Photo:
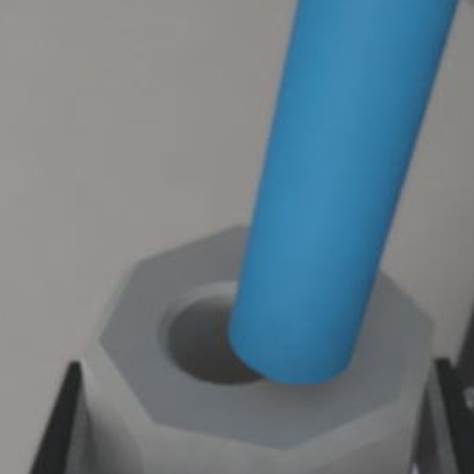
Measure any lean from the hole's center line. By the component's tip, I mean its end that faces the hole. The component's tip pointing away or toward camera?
toward
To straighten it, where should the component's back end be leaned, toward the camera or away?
It should be leaned toward the camera.
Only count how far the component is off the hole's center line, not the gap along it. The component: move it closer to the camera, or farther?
Farther
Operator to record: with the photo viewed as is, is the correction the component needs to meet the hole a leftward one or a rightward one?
Leftward
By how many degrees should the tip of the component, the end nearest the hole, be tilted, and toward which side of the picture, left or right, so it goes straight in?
10° to the right
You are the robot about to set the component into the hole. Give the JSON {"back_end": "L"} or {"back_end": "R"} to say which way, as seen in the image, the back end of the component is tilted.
{"back_end": "R"}
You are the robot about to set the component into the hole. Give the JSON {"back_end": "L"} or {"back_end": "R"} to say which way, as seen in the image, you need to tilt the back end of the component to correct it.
{"back_end": "L"}
